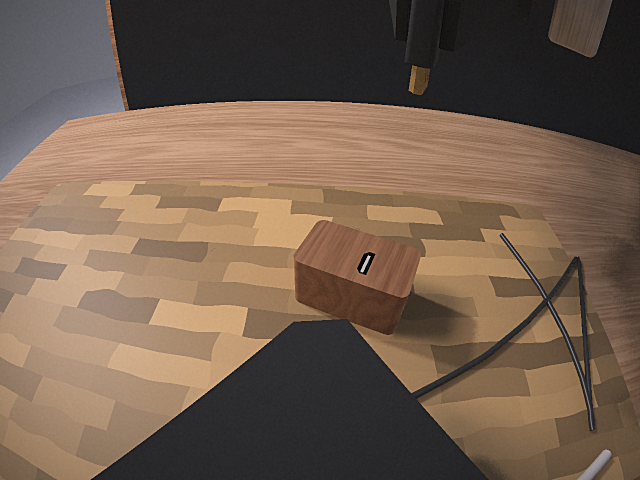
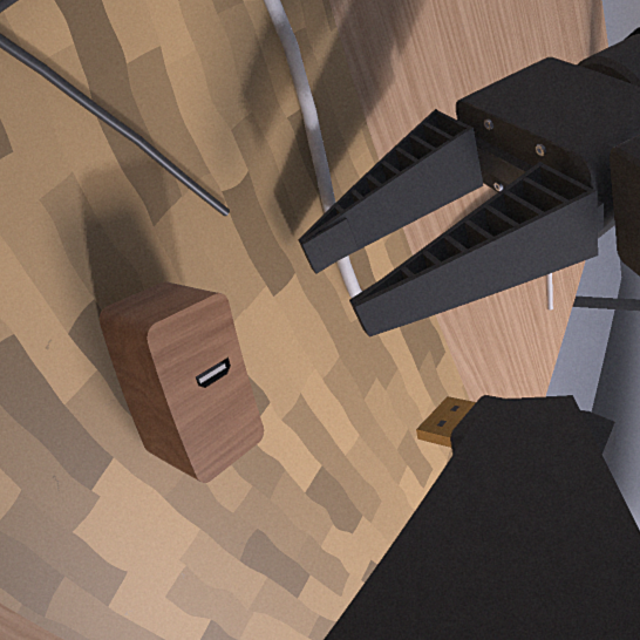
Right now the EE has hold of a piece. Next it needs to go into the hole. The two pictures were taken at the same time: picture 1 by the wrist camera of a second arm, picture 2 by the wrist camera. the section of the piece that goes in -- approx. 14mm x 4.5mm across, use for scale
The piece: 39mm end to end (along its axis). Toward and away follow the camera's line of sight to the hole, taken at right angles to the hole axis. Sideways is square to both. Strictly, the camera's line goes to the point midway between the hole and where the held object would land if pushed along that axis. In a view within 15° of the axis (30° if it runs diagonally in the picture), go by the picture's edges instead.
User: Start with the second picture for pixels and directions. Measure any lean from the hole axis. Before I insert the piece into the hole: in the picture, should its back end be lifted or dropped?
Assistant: Lifted
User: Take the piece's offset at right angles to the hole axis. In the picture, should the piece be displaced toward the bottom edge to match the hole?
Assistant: Yes
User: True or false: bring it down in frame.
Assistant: True
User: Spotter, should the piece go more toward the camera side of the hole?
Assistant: No
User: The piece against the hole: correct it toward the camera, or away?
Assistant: away
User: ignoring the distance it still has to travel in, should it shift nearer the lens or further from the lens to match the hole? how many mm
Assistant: further from the lens, 7.0 mm
